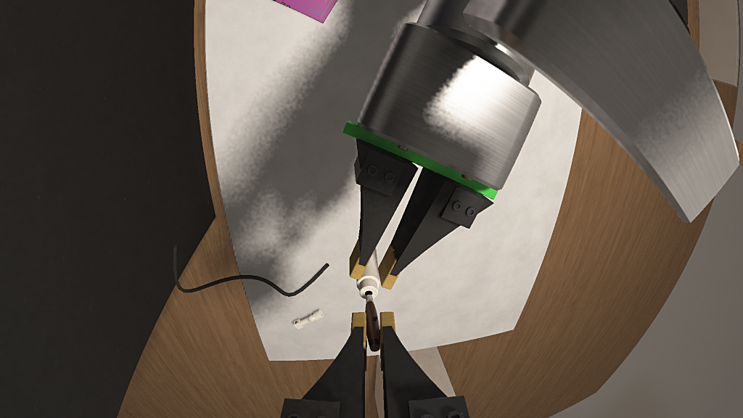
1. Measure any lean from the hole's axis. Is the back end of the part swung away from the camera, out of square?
No
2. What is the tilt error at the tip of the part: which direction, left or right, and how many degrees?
Left, 2°
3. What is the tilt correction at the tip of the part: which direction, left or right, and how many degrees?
Right, 2°
